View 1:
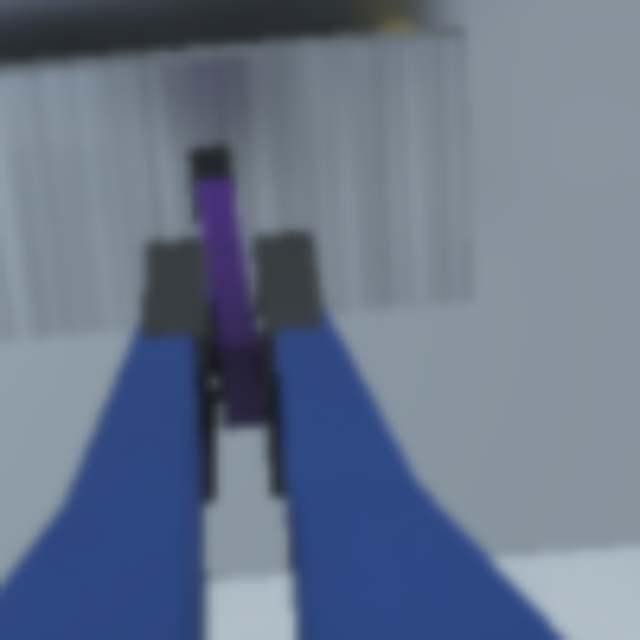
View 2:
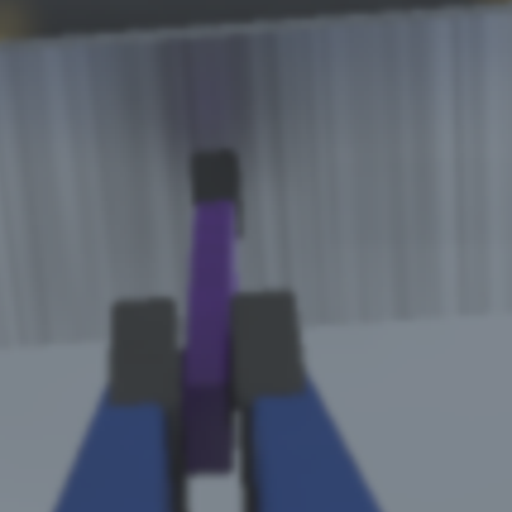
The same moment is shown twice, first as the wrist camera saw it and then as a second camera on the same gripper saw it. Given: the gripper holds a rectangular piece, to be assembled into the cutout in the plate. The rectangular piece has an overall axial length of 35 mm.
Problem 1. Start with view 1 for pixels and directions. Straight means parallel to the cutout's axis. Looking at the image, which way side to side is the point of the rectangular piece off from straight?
Left
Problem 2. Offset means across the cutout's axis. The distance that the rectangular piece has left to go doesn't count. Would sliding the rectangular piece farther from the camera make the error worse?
No
